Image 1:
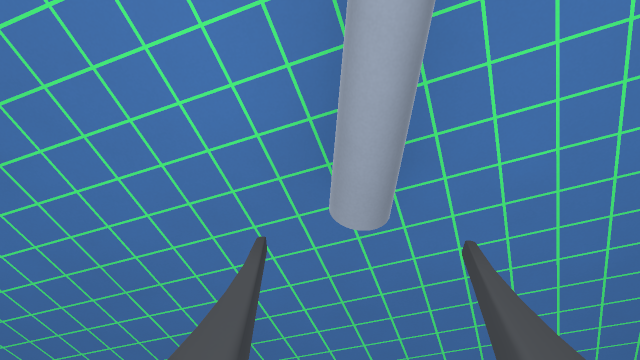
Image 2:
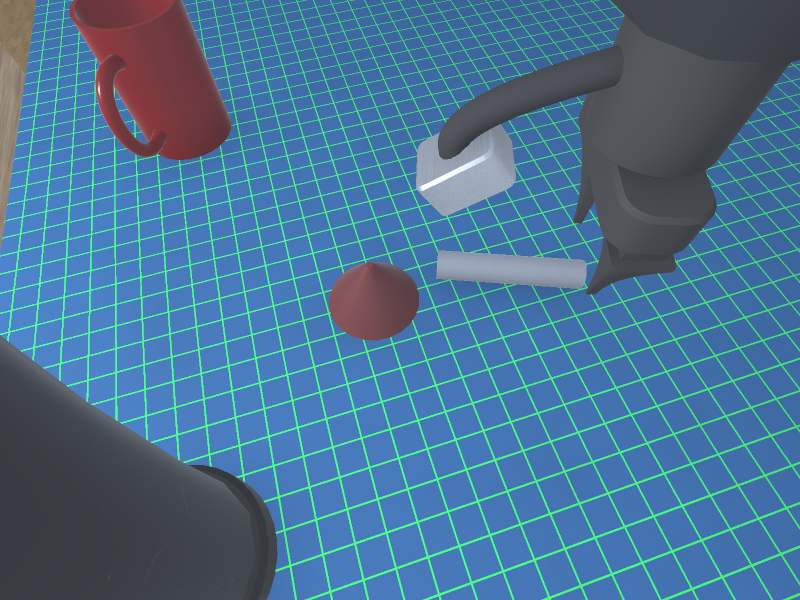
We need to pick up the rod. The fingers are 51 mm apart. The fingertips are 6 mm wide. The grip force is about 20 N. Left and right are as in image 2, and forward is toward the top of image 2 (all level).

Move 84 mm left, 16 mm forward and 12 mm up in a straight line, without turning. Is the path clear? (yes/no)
yes
